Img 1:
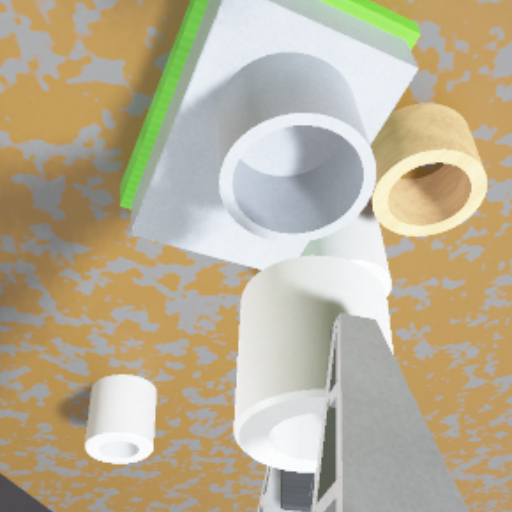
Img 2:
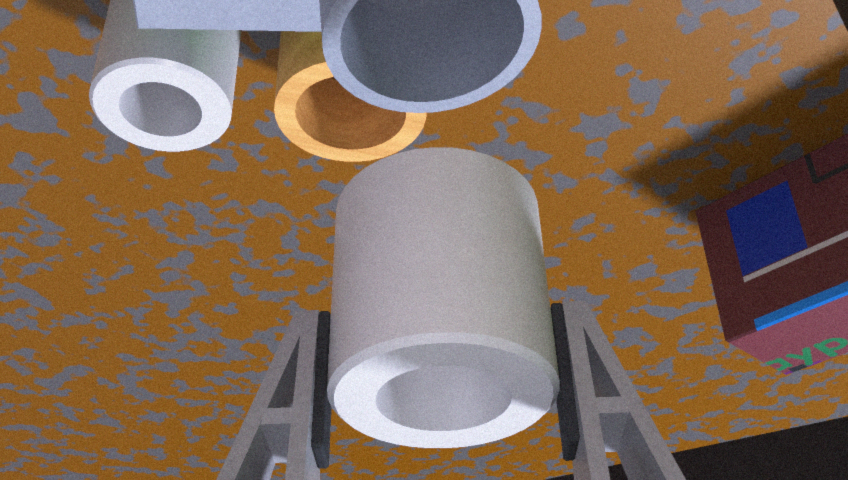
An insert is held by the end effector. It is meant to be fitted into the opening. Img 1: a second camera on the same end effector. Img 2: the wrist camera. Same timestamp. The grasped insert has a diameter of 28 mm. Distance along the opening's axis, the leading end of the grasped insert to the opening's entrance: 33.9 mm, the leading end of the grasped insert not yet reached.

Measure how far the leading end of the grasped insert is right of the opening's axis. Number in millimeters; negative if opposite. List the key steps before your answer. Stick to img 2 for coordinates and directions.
Leading end at (437, 216), opening at (432, 39)
Gap along the axis ≈ 33.9 mm
Pushed straight in, it lands at (411, 41)
Its miss has a component of 21.6 px left
Scale that way ≈ 6.31 px/mm
Offset = 21.6 / 6.31 = 3.4 mm
Answer: -3.4
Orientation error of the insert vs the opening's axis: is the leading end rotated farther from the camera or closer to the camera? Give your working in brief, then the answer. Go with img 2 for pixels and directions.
Leading end at (437, 216)
20 mm back along its center line: (441, 340)
If it were straight, that would be at (456, 345)
The difference has a component of 6.6 px closer to the camera
At about 3.54 px/mm, that's 6.6 / 3.54 = 1.9 mm
Its tail end leans asin(1.9 / 20) = 5° that way, so its leading end points farther from the camera
Answer: farther
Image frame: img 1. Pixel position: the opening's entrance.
(298, 183)
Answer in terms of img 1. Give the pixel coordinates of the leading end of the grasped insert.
(314, 305)
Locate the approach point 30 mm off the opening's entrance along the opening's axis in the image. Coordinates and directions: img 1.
(317, 278)
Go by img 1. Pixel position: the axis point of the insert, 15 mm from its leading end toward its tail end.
(316, 370)
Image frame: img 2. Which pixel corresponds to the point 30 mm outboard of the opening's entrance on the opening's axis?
(457, 191)
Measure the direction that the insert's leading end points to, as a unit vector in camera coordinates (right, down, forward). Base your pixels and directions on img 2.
[-0.02, -0.79, 0.61]
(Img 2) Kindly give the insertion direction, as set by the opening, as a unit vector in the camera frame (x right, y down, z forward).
[-0.11, -0.83, 0.54]
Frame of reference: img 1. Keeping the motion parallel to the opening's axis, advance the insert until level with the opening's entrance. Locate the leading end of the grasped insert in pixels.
(293, 195)
